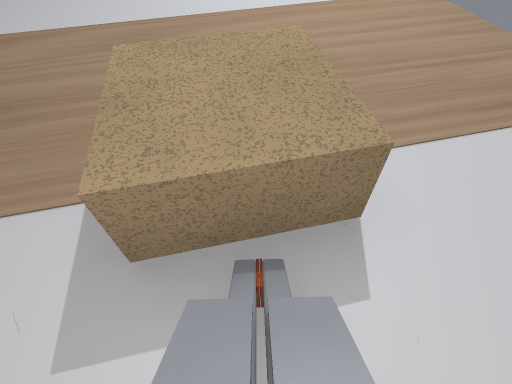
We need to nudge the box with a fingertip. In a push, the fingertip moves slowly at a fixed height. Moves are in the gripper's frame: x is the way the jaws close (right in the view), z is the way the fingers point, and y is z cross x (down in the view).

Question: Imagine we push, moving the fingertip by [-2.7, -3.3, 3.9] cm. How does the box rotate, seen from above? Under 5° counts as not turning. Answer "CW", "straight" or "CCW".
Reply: CW

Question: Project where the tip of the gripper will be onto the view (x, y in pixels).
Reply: [210, 187]
